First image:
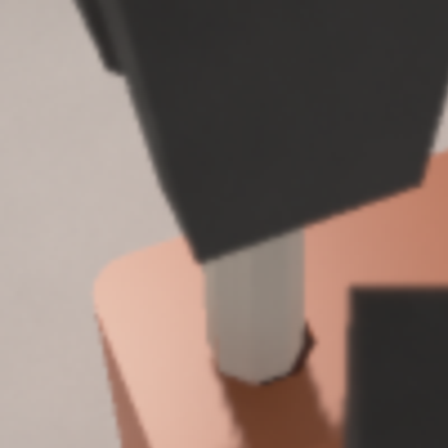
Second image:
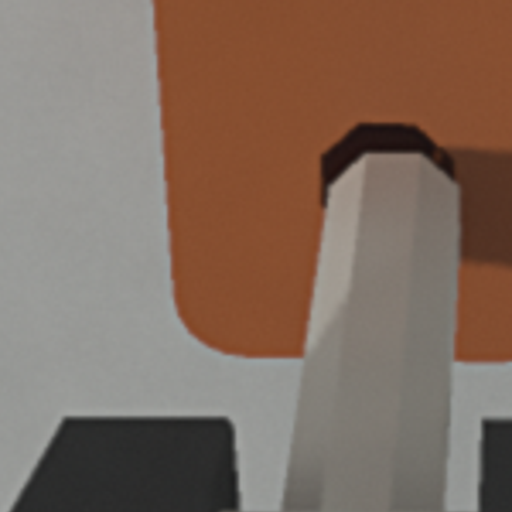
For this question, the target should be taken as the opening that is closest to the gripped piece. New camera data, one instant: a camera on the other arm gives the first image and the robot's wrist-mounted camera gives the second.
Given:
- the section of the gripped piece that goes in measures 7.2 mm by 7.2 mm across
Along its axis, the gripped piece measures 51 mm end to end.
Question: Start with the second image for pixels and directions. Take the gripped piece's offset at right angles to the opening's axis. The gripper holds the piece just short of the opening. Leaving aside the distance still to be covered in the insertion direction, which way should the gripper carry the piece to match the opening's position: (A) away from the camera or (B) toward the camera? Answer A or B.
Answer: B

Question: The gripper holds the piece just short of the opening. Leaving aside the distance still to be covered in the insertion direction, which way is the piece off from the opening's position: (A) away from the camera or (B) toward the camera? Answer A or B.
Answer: A
